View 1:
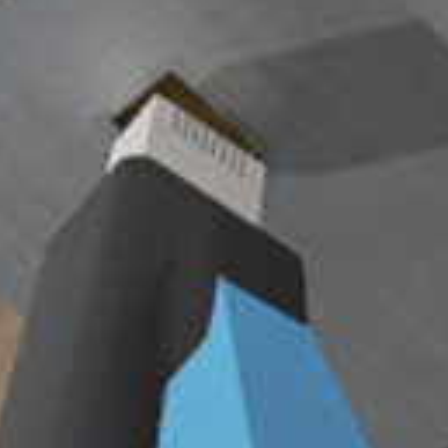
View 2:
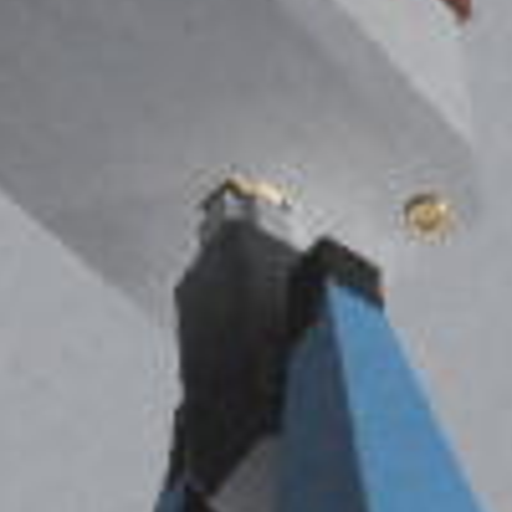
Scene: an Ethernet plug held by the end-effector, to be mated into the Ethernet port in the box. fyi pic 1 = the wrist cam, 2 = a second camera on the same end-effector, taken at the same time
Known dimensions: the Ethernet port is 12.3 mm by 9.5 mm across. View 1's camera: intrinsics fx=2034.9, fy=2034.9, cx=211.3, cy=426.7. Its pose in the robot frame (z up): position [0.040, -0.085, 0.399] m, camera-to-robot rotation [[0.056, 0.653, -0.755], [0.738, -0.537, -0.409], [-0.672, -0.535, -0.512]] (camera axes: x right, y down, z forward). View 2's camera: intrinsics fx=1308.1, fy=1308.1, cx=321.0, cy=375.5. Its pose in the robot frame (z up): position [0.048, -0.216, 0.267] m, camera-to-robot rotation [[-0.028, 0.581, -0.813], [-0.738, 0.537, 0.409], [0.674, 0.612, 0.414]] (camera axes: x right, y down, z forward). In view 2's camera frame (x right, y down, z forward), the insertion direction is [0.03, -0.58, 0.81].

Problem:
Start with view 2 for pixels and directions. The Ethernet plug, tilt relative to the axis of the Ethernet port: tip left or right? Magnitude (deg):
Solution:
left, 9°
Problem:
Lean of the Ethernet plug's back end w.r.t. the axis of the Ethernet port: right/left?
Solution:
right
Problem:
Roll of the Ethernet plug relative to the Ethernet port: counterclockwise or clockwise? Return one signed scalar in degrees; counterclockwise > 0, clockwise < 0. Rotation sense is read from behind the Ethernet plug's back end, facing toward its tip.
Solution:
+12
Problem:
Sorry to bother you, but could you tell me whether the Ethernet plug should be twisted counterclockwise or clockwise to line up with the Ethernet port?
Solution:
Clockwise
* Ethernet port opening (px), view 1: x=188, y=138
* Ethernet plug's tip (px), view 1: x=190, y=154
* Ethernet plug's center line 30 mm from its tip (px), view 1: x=148, y=371
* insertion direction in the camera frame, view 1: [-0.06, -0.65, 0.76]
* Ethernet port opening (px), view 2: x=247, y=219
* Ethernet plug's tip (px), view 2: x=246, y=226
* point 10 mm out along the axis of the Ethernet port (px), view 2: x=242, y=255
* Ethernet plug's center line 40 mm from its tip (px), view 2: x=274, y=398
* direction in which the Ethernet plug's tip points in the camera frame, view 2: [-0.13, -0.58, 0.81]
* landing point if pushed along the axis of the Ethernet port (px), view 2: x=247, y=218
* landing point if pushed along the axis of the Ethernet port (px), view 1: x=188, y=139
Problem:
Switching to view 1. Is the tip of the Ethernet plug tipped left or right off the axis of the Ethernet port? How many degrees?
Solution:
right, 9°
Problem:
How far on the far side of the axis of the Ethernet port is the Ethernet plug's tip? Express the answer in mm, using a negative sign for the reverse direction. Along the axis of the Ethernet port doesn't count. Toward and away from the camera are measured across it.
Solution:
+0.2
